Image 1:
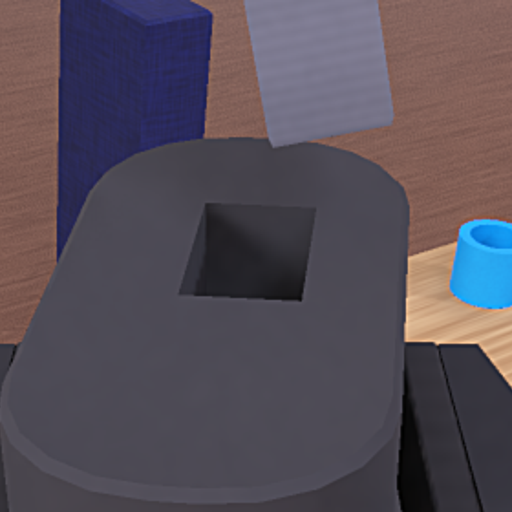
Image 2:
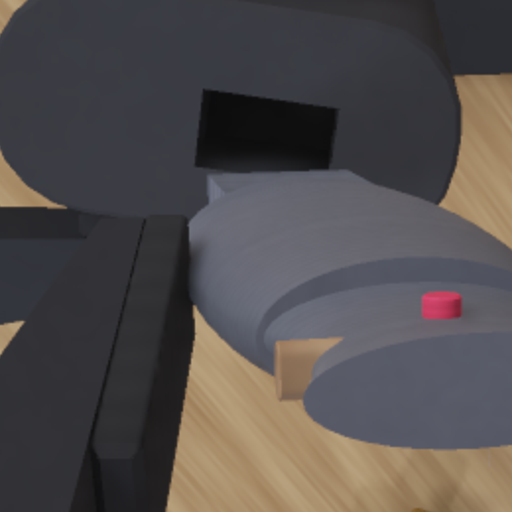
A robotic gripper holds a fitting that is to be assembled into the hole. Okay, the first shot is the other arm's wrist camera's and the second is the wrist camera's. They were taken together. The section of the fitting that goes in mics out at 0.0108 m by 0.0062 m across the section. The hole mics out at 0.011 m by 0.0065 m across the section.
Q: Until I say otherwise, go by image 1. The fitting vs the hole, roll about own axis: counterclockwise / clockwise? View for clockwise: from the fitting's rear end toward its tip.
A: counterclockwise

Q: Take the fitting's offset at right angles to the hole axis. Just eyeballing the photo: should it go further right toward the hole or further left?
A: It should go further left.

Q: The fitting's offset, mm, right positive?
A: 3.9 mm

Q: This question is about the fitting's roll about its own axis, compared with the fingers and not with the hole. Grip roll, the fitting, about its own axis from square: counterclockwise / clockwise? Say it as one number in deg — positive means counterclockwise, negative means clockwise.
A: 1

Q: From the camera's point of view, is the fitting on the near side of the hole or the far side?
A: The far side.

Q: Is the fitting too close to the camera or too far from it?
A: Too far

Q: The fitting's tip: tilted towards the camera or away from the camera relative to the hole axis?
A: towards

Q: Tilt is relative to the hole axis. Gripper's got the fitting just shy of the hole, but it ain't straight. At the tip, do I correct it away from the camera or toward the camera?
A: Away

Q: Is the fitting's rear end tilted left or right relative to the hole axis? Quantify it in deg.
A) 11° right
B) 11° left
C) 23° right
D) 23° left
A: B

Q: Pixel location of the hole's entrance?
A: (250, 249)

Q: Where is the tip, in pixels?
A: (325, 114)

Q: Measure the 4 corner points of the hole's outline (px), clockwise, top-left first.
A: (205, 202), (316, 207), (301, 301), (177, 294)

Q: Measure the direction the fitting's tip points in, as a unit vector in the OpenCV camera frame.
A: [0.19, 0.89, 0.41]

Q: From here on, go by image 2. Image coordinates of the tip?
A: (277, 211)

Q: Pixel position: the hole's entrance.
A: (266, 137)

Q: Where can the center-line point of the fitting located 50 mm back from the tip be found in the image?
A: (420, 340)

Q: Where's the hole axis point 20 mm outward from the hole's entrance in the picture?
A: (250, 212)

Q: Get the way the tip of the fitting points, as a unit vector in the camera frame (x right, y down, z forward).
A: [-0.17, -0.22, 0.96]

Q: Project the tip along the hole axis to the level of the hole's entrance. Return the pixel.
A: (281, 185)

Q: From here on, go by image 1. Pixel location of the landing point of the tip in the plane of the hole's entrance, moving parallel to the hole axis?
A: (321, 237)
